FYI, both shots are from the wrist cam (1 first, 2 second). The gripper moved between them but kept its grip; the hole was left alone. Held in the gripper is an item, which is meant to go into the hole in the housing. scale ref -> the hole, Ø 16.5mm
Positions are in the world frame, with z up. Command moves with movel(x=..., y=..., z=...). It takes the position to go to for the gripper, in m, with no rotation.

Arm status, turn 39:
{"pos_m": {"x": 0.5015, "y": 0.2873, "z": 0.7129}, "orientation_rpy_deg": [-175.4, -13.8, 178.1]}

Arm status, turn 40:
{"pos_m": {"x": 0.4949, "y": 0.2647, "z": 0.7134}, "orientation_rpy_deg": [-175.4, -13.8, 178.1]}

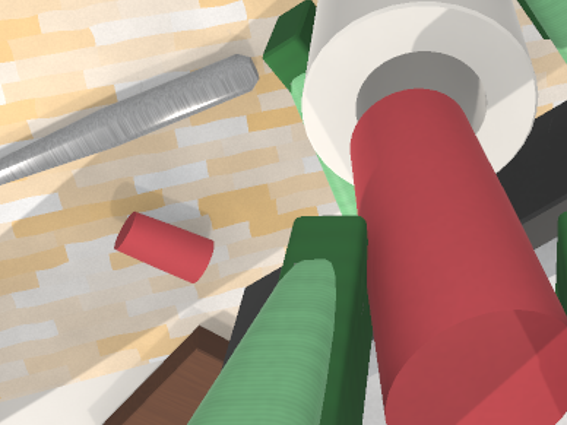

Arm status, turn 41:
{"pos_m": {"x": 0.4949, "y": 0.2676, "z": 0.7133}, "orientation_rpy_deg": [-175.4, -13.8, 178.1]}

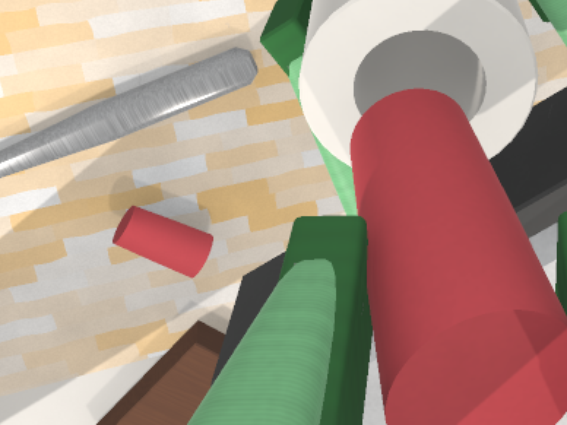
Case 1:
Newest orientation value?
[-175.4, -13.8, 178.1]
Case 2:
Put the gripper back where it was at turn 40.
movel(x=0.4949, y=0.2647, z=0.7134)
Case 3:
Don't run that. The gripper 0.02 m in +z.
movel(x=0.4949, y=0.2676, z=0.7333)
